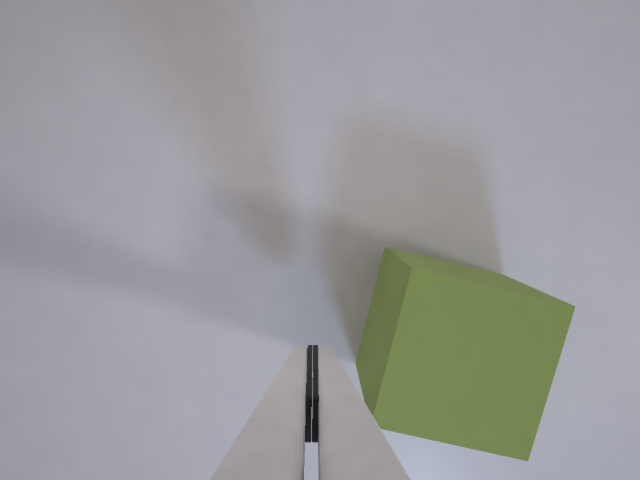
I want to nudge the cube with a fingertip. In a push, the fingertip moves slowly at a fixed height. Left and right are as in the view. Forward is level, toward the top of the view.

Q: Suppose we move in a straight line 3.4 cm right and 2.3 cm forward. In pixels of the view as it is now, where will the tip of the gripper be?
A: (407, 298)

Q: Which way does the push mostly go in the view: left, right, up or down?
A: right

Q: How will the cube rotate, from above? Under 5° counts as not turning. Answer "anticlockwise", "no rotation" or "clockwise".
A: clockwise
